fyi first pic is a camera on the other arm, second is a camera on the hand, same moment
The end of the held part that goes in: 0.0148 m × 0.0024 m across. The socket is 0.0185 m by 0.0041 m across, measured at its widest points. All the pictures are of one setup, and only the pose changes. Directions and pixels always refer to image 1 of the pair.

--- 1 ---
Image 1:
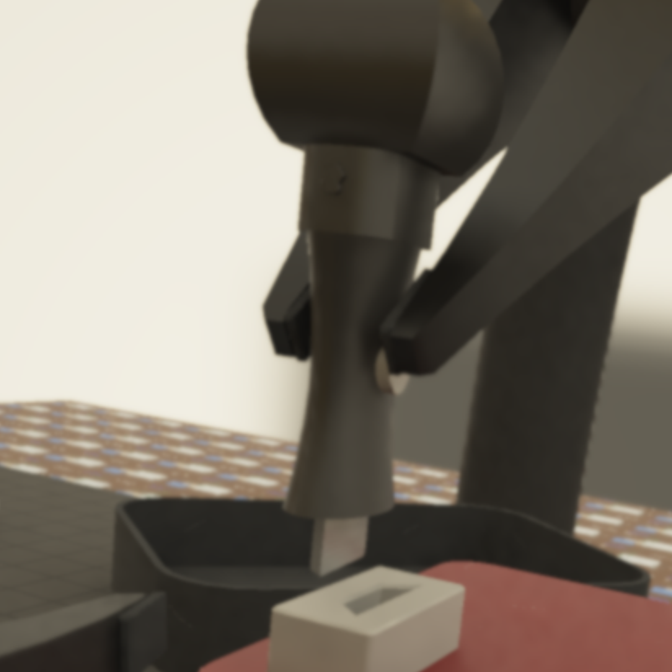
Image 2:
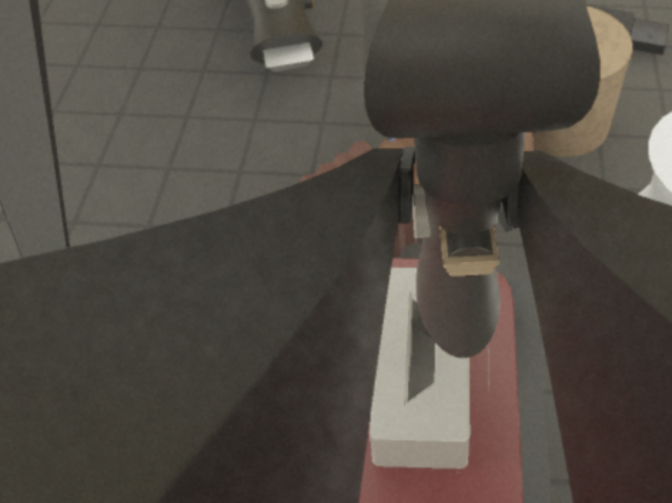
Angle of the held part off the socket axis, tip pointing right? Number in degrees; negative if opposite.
0

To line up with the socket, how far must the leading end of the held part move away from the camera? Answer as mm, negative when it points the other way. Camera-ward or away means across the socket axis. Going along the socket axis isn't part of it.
0.1
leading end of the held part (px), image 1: x=335, y=564

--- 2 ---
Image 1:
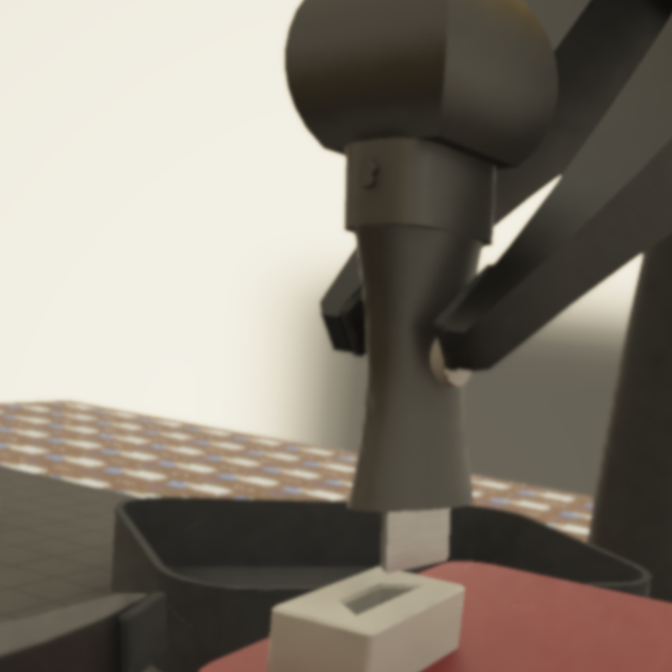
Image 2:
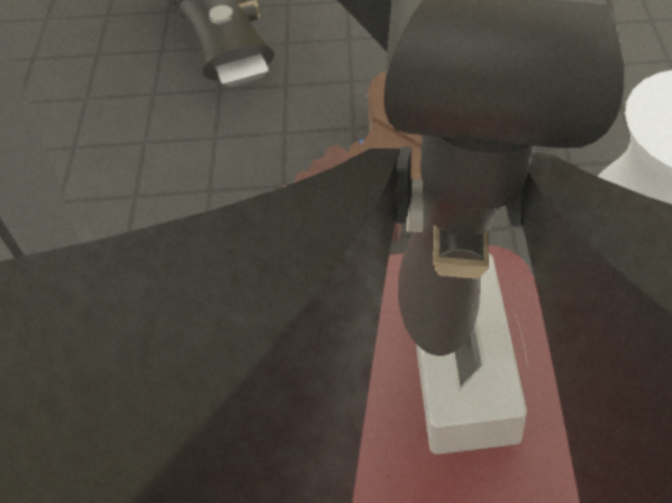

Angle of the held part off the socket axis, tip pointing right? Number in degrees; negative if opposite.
5

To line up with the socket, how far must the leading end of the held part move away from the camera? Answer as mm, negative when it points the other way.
2.6
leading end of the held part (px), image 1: x=411, y=565

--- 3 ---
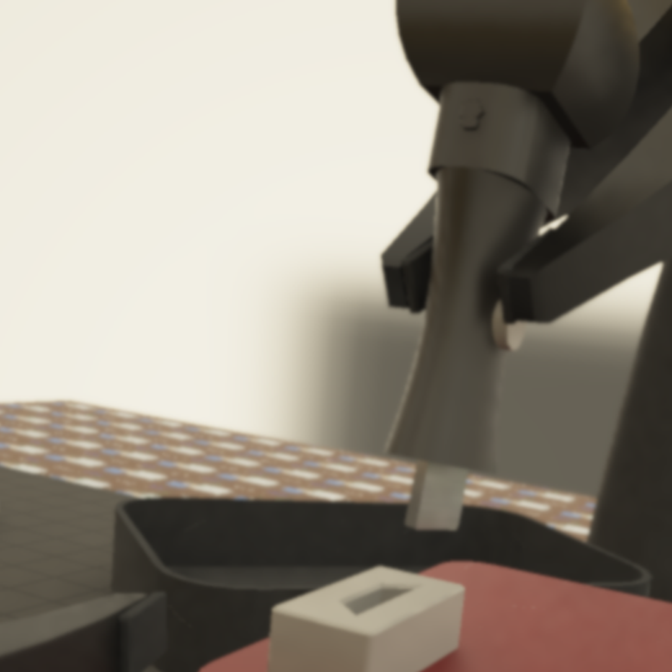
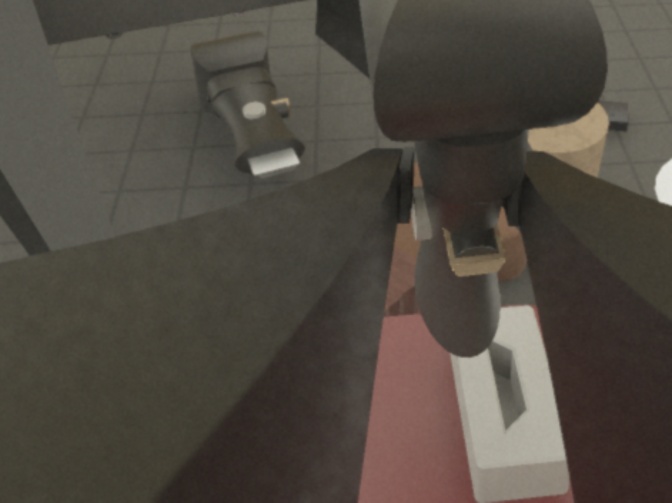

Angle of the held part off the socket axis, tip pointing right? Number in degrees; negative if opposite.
-5

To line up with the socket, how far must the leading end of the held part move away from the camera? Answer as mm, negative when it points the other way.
6.5
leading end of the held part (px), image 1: x=429, y=527

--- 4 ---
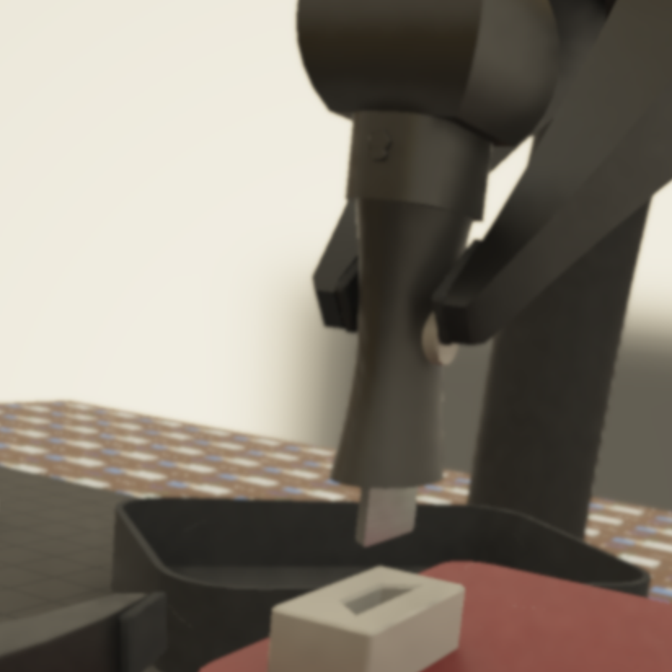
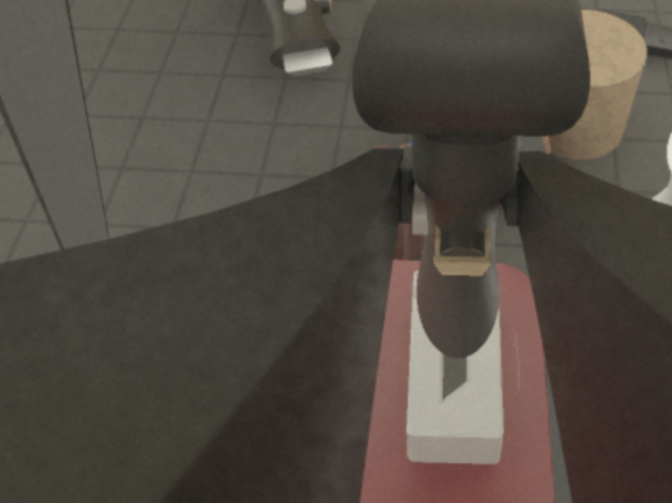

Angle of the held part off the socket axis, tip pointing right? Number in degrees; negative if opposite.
0

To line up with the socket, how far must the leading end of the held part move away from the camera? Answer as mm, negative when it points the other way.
0.0
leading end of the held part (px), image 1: x=382, y=537

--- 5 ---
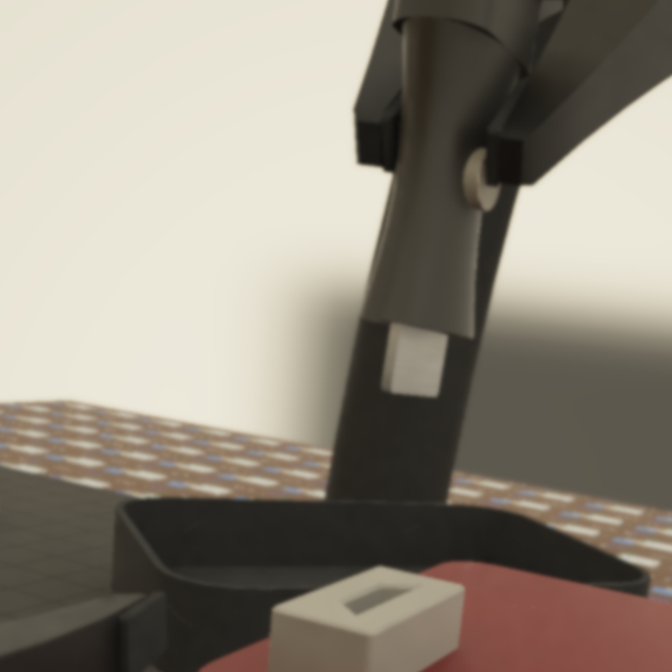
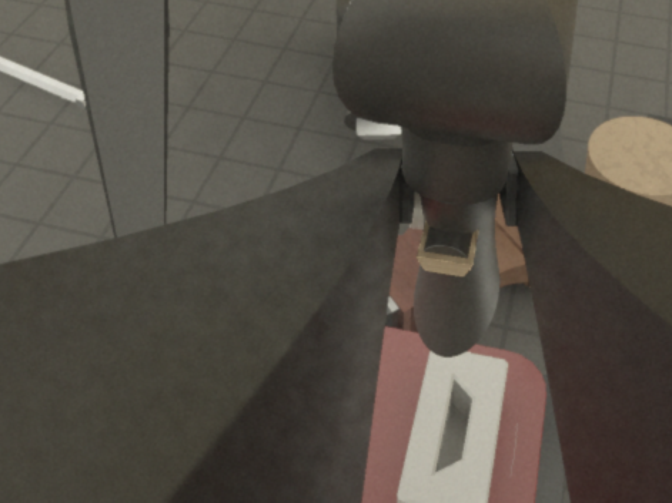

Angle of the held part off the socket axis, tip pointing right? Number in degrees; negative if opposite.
-3

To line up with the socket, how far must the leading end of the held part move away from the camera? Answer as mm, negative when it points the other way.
2.3
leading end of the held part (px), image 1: x=406, y=393

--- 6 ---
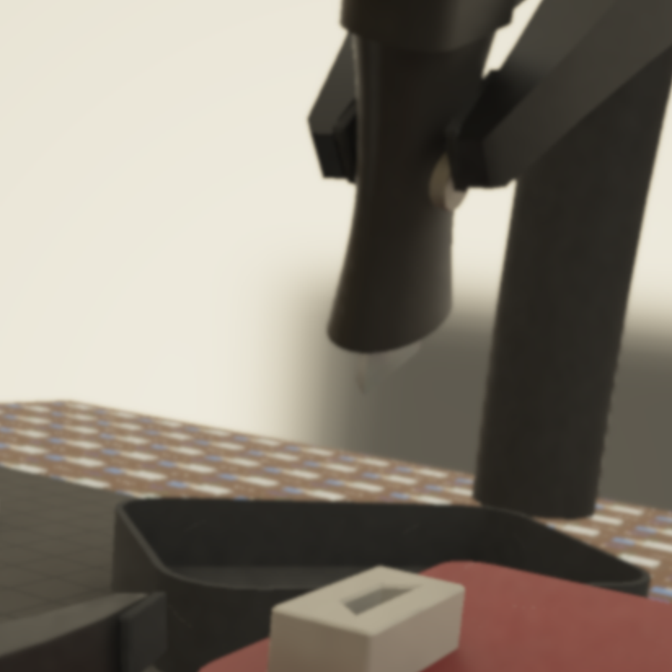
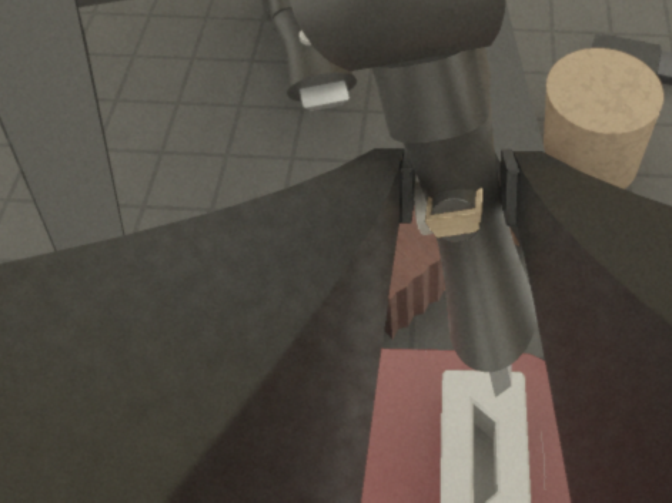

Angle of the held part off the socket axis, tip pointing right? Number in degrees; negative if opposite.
-1

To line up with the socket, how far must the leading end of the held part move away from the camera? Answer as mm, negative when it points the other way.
1.0
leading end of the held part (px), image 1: x=384, y=370
